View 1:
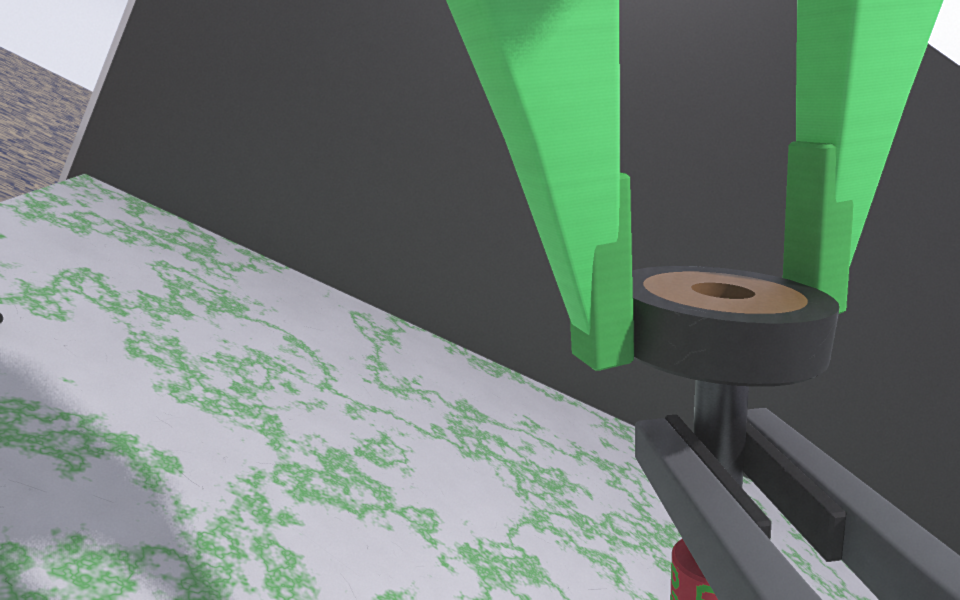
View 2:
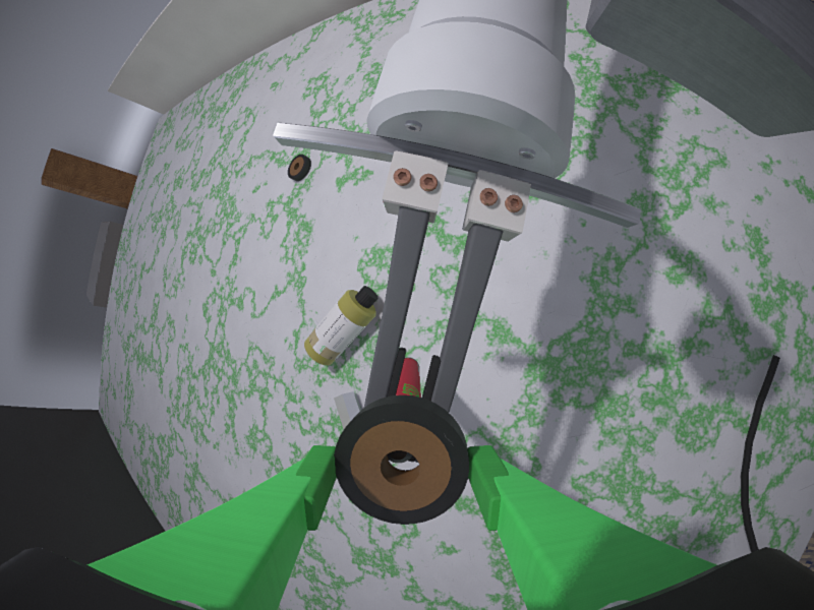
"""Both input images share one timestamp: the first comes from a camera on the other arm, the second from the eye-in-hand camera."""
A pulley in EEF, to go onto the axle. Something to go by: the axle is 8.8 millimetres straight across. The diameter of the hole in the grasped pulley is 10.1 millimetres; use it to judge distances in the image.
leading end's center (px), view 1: (715, 347)
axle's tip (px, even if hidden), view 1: (723, 355)
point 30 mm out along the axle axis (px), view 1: (732, 179)
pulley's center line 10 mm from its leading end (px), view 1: (722, 290)
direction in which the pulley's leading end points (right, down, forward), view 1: [-0.03, 0.96, 0.27]
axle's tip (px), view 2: (397, 452)
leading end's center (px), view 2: (404, 453)
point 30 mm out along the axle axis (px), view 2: (391, 505)
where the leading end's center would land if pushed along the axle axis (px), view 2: (404, 451)
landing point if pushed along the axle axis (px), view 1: (714, 358)
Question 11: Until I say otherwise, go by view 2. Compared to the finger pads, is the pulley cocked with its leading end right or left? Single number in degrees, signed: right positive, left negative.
7
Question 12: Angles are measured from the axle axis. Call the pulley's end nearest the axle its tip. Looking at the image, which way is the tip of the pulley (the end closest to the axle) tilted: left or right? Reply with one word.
right
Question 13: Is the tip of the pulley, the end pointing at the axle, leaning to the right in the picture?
Yes
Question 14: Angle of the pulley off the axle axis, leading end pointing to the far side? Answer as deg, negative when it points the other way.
0
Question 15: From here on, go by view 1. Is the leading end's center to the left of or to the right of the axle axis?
left
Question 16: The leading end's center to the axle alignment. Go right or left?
right
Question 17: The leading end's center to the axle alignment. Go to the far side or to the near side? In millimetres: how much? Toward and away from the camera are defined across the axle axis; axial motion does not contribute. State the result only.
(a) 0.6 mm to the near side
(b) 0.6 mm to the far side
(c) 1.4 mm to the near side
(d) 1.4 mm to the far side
d
